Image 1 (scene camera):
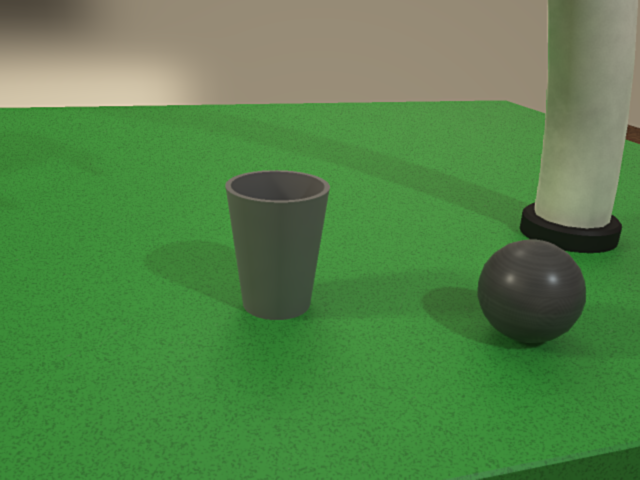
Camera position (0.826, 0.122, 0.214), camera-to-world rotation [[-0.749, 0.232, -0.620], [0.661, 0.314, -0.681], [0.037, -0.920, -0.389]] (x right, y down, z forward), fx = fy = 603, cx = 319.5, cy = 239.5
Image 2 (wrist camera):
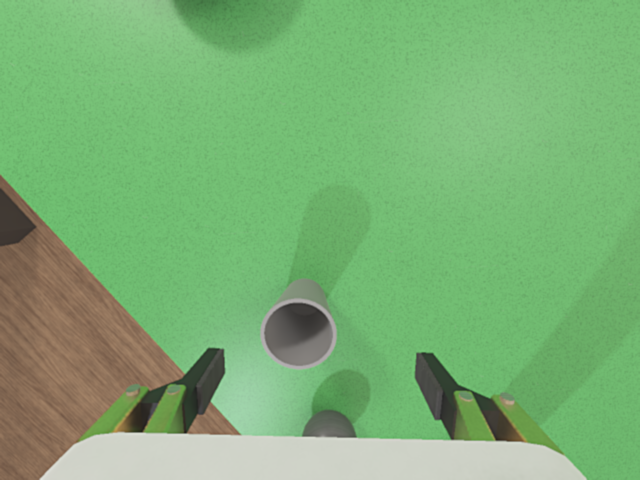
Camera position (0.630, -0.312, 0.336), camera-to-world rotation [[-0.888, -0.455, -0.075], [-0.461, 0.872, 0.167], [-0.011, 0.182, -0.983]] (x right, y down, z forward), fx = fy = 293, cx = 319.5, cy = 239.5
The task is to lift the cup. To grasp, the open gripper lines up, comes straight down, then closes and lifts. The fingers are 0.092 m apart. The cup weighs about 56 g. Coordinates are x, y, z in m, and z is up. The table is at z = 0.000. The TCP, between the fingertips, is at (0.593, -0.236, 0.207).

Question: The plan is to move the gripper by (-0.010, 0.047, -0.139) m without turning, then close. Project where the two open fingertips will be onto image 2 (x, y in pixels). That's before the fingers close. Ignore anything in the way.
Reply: (261, 320) and (355, 322)

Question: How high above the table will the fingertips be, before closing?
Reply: 0.068 m

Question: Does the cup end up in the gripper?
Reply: Yes.

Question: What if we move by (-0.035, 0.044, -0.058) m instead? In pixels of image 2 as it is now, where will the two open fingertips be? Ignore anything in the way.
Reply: (271, 383) and (400, 386)
